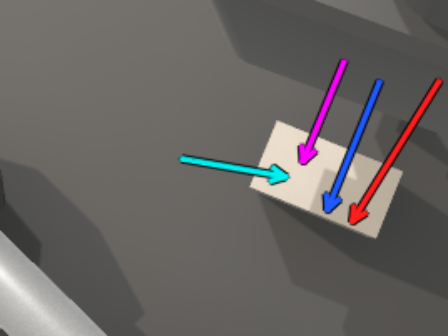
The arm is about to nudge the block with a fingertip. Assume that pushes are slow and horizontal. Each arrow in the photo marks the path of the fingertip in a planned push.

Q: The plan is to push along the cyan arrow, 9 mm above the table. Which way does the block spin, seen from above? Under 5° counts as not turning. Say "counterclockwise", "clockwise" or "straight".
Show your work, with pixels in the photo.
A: The push goes from (182, 158) to (285, 176).
In the photo, it goes mostly right.
The center of mass is at (325, 182).
The push's line passes through the center of mass.
Pushing right, through the center of mass, slides it with almost no turn.
Answer: straight
